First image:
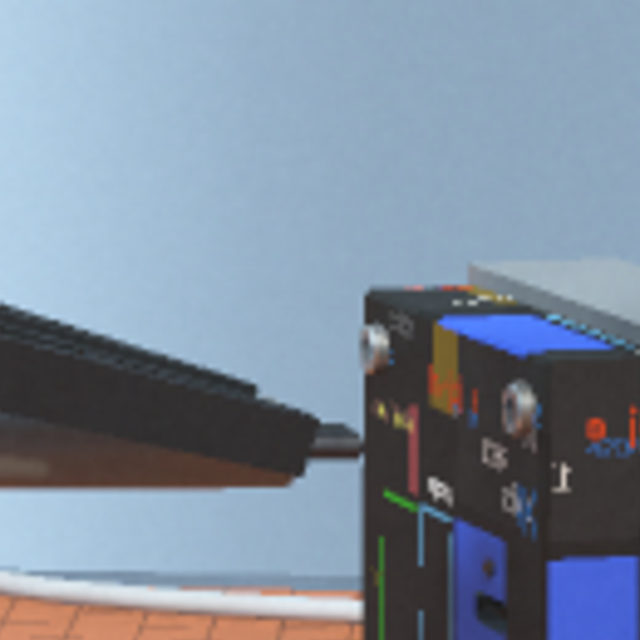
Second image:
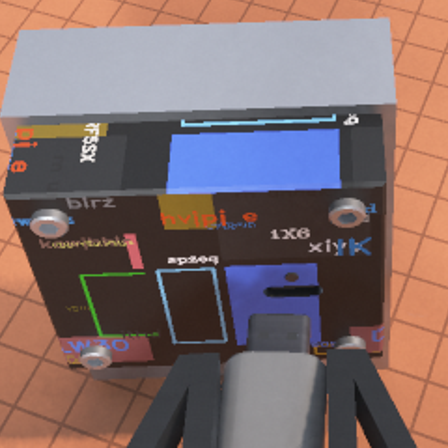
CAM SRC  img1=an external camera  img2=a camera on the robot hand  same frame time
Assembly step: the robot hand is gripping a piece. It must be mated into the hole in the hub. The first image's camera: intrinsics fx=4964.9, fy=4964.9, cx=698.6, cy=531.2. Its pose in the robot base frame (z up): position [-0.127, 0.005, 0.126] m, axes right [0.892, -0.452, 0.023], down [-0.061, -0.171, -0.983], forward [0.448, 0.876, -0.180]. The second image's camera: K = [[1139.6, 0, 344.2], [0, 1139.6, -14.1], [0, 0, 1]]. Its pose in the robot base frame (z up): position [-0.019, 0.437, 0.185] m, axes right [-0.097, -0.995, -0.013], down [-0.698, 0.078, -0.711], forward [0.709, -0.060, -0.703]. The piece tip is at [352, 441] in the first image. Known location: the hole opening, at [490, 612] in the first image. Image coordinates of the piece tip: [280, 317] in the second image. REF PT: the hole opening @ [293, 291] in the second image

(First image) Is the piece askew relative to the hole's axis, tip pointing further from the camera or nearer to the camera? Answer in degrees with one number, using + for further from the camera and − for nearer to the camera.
-3.1
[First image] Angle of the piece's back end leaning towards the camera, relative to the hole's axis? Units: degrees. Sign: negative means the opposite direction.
-3.1
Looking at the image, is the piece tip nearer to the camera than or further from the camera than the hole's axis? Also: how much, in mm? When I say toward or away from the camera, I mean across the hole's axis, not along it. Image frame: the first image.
Nearer, 2 mm
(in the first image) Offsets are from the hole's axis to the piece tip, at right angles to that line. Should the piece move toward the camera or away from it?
away
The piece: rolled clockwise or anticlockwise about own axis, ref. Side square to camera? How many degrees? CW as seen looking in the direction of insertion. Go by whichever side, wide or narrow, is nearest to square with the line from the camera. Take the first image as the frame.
Clockwise, 10.1°
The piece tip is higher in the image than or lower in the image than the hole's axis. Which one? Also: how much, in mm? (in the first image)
Higher, 17 mm
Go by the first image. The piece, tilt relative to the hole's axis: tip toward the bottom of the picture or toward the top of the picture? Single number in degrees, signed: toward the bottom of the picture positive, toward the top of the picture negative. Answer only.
2.2
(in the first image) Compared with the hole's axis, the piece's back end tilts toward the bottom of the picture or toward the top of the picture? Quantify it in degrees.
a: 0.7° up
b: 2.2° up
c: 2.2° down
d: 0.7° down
b
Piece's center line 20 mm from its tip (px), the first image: [149, 442]
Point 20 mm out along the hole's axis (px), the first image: [295, 623]
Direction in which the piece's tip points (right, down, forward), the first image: [0.94, -0.01, 0.34]
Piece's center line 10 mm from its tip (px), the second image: [274, 388]
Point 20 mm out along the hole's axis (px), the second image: [293, 418]
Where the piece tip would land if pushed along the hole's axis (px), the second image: [280, 227]
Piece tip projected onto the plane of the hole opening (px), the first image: [489, 434]
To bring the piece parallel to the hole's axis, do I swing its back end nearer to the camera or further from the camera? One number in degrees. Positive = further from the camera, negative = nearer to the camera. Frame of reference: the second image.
1.4
